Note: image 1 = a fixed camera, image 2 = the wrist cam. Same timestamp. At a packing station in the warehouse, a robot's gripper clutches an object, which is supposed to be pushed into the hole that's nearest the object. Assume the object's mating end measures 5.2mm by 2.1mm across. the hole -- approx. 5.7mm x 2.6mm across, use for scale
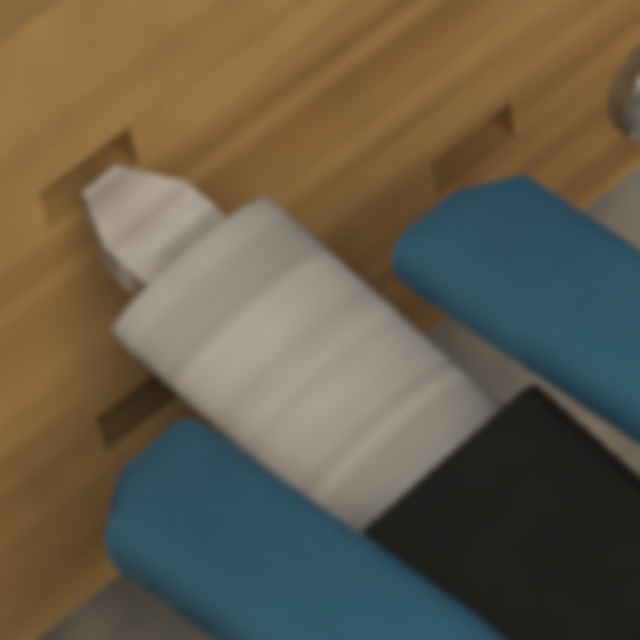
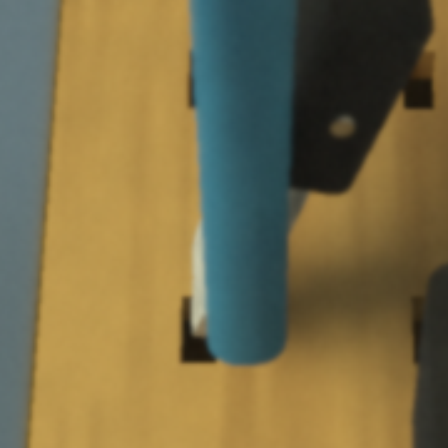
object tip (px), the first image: (98, 183)
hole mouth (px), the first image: (89, 178)
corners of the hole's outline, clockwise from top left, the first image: (38, 192), (129, 126), (138, 163), (48, 230)
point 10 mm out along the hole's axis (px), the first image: (236, 279)
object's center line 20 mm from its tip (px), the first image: (407, 459)
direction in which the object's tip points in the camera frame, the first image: [-0.75, -0.66, 0.09]
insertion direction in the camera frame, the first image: [-0.78, -0.51, 0.37]
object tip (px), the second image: (198, 323)
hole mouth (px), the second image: (199, 329)
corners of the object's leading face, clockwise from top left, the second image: (191, 310), (203, 311), (204, 336), (192, 335)
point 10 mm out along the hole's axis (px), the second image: (193, 237)
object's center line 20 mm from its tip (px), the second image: (289, 127)
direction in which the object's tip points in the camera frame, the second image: [-0.31, 0.47, 0.82]
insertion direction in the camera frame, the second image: [-0.01, 0.47, 0.88]
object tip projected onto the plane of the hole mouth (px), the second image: (198, 328)
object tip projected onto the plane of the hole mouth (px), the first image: (89, 177)

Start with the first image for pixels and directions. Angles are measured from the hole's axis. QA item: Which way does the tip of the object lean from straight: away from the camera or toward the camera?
The tip leans 16° toward the camera.

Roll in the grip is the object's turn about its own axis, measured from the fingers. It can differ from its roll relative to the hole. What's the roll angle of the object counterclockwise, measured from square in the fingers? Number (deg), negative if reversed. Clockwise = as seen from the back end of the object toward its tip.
0

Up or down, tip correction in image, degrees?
Down 7°

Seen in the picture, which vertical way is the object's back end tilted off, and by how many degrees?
Down, 7°

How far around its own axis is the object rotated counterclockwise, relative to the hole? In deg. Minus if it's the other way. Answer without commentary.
3
